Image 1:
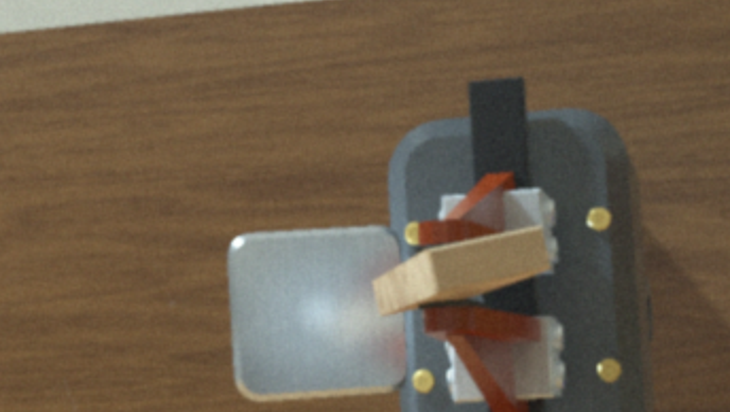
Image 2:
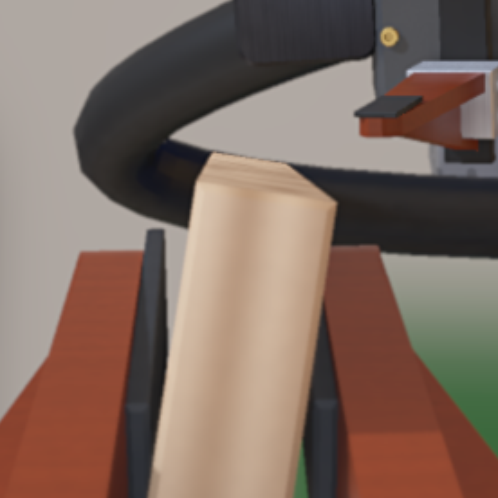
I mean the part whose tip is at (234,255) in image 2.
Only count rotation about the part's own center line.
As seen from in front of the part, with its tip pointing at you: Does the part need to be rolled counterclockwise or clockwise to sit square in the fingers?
Clockwise
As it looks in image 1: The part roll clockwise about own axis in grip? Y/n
No
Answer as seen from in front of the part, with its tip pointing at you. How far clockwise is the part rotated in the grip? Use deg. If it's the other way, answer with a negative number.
-10
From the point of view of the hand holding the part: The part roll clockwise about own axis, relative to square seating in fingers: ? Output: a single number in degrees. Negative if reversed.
10
